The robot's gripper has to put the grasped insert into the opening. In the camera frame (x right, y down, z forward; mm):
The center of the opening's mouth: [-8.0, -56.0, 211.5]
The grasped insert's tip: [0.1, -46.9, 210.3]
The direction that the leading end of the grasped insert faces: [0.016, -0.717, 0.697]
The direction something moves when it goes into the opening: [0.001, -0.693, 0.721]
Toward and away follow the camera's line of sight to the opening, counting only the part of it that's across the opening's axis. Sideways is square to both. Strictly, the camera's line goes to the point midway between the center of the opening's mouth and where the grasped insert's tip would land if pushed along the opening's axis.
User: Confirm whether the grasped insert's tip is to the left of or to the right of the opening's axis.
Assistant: right
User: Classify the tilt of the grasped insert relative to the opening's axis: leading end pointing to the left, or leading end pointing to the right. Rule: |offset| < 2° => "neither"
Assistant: neither
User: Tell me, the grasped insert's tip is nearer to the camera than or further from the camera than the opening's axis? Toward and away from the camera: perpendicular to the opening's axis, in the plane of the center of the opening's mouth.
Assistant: further
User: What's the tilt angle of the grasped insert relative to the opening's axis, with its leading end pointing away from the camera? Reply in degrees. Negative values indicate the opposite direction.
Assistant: -1.9
